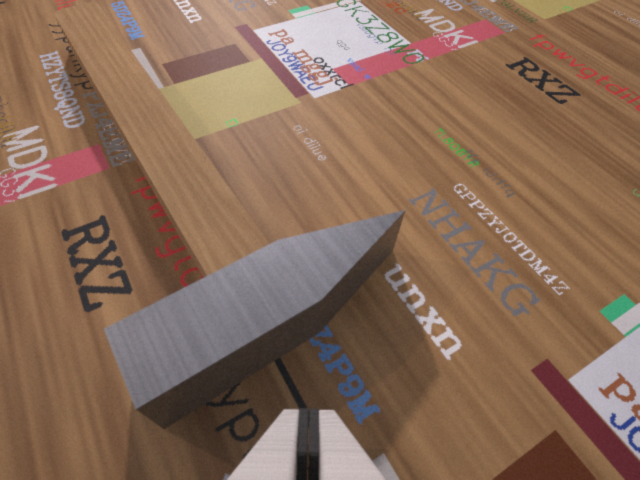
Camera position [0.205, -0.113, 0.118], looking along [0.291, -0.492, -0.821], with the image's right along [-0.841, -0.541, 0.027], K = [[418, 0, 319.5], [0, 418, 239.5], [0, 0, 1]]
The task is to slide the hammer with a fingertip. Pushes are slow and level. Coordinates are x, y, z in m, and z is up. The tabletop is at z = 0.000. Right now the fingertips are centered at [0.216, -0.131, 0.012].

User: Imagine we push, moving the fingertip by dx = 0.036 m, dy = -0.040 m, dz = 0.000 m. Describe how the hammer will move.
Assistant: It slides, and turns counterclockwise by about 25° (seen from above).
